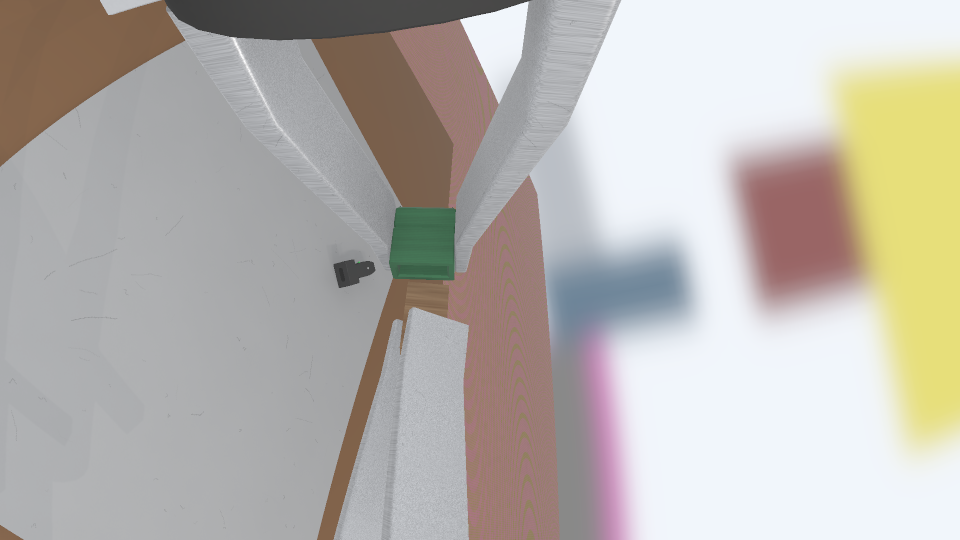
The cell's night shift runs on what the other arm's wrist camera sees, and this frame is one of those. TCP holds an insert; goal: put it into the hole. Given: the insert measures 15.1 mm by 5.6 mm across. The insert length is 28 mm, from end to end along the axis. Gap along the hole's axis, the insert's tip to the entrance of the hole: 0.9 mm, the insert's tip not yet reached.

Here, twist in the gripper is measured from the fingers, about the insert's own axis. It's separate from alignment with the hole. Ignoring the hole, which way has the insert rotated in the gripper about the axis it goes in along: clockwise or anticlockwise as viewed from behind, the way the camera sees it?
anticlockwise
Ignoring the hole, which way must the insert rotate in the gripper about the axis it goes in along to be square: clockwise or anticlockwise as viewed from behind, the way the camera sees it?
clockwise
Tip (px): (428, 288)
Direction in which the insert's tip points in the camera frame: [0.01, -0.76, 0.65]
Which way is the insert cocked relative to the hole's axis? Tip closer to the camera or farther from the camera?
Farther
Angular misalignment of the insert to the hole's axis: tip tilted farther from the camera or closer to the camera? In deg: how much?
Farther, 13°
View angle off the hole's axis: 63°
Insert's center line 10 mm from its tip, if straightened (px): (426, 313)
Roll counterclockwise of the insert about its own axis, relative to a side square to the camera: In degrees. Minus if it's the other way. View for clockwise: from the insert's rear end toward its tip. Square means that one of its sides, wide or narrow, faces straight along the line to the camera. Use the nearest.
1
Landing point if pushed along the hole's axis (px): (428, 285)
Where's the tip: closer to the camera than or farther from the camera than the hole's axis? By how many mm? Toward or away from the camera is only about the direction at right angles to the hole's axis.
Farther, 11.2 mm
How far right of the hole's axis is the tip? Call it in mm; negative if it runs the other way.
2.5
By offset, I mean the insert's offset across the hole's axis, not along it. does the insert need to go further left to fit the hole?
yes
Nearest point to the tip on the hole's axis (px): (422, 274)
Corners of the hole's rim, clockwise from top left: (396, 265), (446, 267), (447, 277), (399, 275)
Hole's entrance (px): (422, 271)
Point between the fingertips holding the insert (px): (429, 323)
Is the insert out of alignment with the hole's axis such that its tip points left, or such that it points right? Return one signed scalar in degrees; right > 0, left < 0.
1
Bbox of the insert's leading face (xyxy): [407, 281, 449, 294]
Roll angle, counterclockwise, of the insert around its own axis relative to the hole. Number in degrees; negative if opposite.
-5
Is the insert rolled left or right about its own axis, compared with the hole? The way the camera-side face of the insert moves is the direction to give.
Right
